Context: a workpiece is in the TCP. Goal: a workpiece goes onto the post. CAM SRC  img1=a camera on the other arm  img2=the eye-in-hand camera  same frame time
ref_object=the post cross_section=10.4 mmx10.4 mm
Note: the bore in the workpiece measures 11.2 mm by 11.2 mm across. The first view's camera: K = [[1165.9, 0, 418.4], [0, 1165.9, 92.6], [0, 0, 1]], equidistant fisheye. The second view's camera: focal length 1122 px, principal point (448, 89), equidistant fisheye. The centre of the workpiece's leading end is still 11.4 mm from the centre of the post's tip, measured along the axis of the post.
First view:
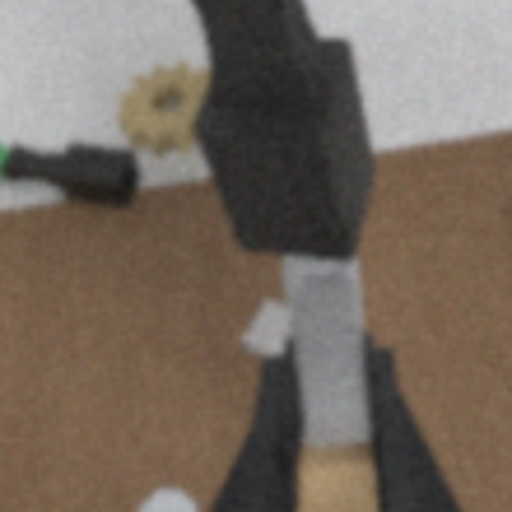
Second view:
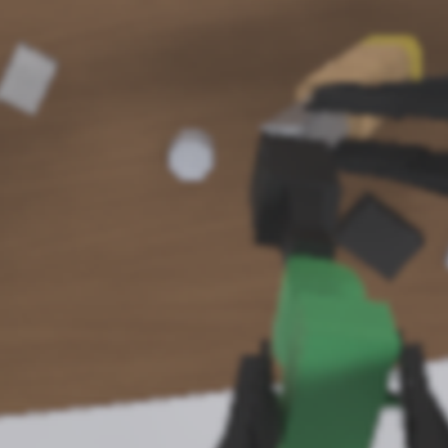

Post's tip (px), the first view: (320, 258)
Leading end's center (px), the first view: (308, 208)
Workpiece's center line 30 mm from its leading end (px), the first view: (264, 54)
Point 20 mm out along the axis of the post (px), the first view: (307, 128)
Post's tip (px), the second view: (282, 148)
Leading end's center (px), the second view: (289, 167)
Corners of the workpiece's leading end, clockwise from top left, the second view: (260, 129), (331, 140), (316, 205), (247, 194)
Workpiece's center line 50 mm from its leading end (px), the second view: (309, 276)
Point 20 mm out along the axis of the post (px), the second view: (245, 176)
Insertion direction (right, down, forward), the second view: [0.27, -0.25, 0.93]
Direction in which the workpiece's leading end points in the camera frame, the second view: [-0.20, -0.33, 0.92]
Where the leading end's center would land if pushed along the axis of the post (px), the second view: (308, 152)
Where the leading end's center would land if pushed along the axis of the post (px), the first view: (316, 282)
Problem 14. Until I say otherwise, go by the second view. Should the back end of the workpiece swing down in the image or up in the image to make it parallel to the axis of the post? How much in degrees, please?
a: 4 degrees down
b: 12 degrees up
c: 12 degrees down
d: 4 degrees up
d
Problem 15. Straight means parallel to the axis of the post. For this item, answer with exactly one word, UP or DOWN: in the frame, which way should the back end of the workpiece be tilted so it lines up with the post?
UP
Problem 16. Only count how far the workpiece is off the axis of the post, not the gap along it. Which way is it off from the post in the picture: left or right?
Right
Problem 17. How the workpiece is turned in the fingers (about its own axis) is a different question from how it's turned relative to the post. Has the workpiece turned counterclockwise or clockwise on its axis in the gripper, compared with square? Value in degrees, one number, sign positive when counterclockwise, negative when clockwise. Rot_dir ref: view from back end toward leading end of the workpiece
-17
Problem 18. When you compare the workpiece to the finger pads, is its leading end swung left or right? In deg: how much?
Left, 6 degrees
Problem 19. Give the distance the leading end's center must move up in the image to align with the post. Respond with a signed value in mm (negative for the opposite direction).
0
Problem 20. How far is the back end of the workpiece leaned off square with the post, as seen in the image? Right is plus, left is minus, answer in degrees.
27°
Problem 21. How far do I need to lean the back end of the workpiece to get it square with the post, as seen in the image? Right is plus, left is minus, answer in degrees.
-27°
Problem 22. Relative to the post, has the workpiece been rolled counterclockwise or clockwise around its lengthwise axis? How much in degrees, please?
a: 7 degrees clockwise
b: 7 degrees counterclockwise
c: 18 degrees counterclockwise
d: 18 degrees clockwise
d
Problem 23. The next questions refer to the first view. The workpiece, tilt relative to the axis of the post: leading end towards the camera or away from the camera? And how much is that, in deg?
Away, 27 degrees
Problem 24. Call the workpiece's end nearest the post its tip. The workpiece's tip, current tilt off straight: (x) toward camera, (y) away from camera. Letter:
y
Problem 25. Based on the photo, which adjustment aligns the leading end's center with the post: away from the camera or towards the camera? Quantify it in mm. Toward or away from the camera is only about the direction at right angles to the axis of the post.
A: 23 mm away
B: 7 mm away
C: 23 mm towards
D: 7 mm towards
B
